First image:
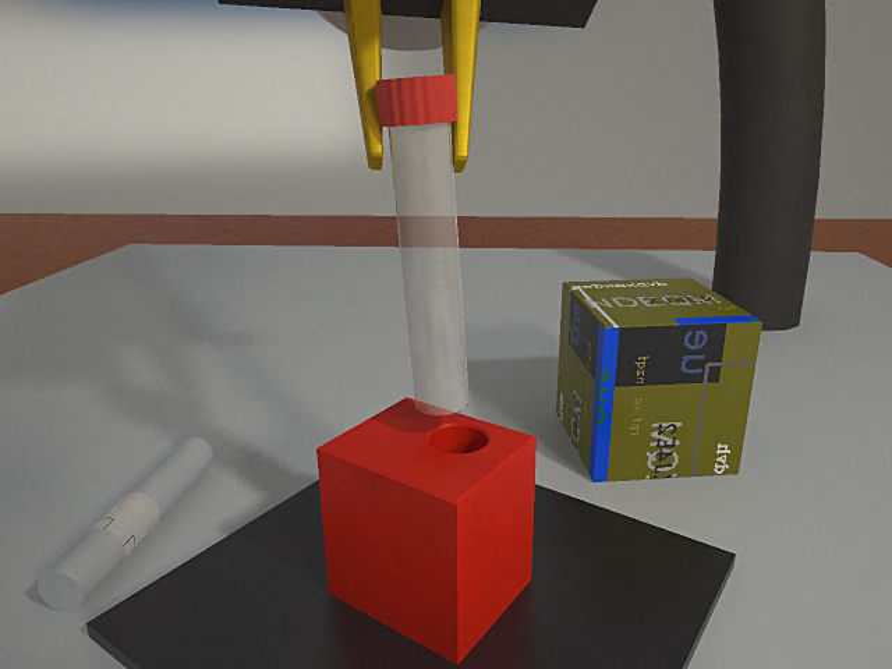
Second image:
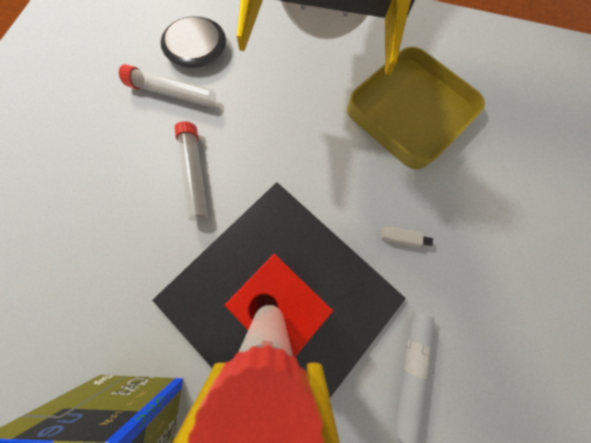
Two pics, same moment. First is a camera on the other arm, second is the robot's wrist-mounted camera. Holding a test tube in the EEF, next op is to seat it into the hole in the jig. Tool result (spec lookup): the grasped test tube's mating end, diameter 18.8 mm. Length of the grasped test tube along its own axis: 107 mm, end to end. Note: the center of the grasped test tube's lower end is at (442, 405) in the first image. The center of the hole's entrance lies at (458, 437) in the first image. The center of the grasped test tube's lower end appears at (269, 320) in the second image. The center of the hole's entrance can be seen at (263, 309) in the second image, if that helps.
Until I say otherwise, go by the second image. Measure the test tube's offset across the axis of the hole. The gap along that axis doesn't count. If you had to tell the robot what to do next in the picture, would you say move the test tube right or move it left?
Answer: I'd say move it left.

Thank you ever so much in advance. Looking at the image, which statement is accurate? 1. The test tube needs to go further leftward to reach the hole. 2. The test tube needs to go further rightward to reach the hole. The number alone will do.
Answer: 1

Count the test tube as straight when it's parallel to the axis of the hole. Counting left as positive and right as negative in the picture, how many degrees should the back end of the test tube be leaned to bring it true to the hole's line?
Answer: 4°

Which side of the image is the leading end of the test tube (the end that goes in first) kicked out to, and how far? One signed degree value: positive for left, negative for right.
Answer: 4°

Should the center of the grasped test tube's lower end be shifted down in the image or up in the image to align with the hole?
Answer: Up

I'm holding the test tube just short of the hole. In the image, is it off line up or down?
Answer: down

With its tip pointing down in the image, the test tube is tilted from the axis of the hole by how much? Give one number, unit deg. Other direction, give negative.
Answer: 0
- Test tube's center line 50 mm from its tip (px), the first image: (430, 265)
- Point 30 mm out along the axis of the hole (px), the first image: (457, 357)
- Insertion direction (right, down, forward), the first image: [0.01, 0.94, 0.34]
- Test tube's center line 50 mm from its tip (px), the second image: (266, 344)
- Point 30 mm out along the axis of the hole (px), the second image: (257, 317)
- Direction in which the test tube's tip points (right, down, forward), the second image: [-0.10, 0.24, 0.97]
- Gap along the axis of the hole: 10.4 mm
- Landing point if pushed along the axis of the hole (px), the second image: (270, 317)
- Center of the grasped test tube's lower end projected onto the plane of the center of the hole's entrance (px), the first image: (442, 431)
